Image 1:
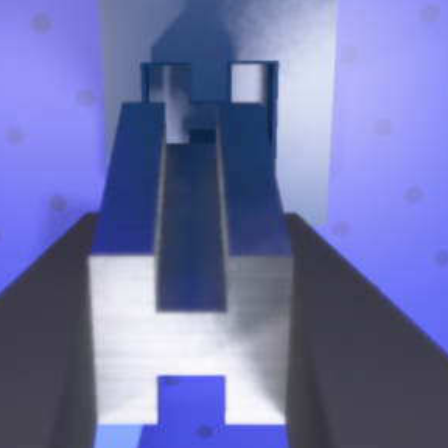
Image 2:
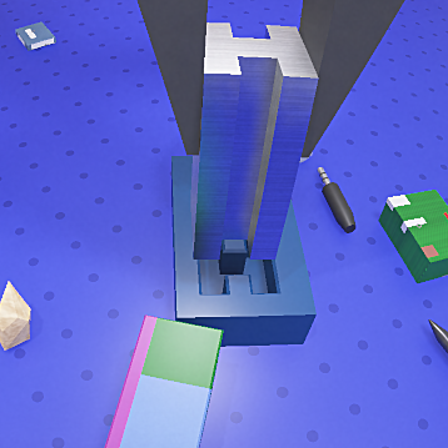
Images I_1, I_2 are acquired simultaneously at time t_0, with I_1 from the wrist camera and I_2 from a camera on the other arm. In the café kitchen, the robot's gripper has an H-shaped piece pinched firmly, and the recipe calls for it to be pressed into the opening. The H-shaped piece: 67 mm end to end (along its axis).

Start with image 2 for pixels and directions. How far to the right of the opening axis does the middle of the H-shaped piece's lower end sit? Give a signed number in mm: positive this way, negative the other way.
-3.6
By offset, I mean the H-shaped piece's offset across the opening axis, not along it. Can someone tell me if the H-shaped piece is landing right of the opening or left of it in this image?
It's landing left of it.
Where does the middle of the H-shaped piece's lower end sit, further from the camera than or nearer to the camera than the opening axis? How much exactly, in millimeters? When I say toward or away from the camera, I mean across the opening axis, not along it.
nearer, 2.1 mm
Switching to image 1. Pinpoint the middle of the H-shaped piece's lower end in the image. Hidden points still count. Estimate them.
(191,166)
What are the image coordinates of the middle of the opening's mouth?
(210,128)
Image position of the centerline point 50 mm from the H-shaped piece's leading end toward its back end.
(191,285)
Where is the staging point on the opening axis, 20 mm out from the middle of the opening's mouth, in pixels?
(211,161)
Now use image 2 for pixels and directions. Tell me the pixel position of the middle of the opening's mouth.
(236,261)
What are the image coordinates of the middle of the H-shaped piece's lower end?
(231,228)
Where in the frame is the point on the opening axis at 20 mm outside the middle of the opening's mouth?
(243,225)
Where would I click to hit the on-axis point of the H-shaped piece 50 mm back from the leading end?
(248,103)
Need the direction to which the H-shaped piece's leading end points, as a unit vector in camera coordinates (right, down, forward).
[0.01, 0.61, 0.79]
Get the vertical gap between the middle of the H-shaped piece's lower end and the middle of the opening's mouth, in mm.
19.7 mm
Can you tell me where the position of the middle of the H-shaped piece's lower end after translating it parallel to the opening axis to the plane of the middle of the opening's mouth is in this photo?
(226,264)
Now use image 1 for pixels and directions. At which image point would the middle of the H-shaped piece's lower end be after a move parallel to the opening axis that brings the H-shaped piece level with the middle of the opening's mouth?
(191,134)
